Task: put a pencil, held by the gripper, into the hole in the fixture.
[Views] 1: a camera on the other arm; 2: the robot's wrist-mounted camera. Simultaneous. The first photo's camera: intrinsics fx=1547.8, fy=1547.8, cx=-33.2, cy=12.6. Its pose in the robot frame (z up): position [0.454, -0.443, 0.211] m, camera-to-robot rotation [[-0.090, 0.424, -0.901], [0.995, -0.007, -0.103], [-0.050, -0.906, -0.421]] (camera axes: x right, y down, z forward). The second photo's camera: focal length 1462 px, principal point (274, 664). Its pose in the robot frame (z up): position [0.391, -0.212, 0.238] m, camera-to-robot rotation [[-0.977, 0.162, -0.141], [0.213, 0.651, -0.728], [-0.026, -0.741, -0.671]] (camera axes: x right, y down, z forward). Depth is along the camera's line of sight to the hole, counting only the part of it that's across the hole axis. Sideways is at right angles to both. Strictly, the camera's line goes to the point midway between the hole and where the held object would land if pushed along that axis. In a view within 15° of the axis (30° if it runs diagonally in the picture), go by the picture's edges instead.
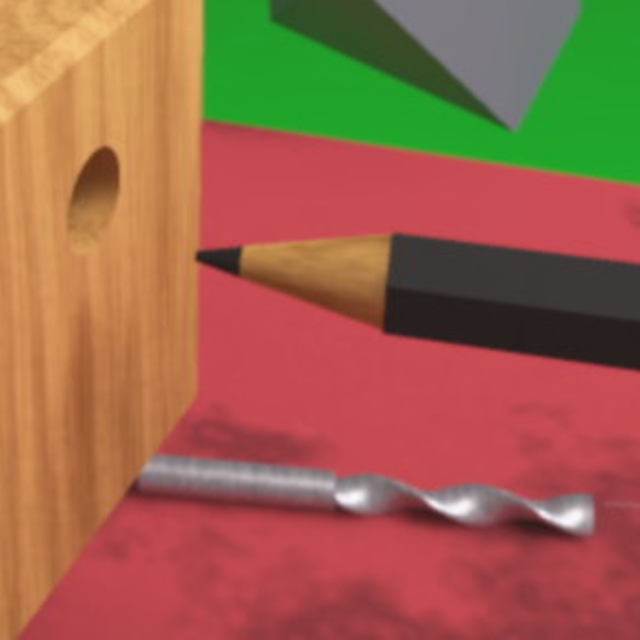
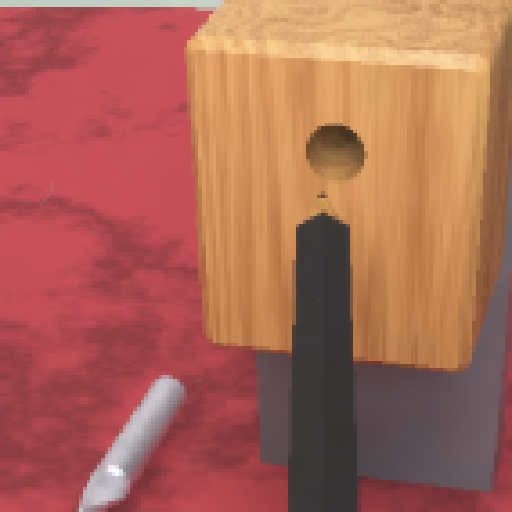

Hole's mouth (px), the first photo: (94, 200)
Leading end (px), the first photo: (196, 256)
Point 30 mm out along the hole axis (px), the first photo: (418, 291)
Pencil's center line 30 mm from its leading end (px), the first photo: (554, 304)
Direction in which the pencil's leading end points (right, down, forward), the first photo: [-0.95, -0.09, 0.32]
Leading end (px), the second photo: (322, 195)
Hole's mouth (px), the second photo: (335, 153)
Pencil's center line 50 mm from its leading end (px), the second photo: (322, 347)
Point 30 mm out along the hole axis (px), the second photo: (291, 232)
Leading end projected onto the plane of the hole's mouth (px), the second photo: (336, 170)
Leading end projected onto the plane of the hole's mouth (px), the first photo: (95, 226)

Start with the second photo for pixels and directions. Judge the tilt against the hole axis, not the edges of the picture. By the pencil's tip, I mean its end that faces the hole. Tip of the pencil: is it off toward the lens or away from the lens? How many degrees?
Away from the lens, 7°

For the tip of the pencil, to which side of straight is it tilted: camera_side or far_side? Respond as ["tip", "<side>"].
["tip", "far_side"]

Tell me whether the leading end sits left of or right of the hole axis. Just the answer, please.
Right

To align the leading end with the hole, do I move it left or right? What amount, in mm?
Left, 1.4 mm

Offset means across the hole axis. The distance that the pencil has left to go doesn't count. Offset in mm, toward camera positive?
-2.5 mm

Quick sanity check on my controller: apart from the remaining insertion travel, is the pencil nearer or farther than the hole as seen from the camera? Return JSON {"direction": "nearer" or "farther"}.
{"direction": "farther"}
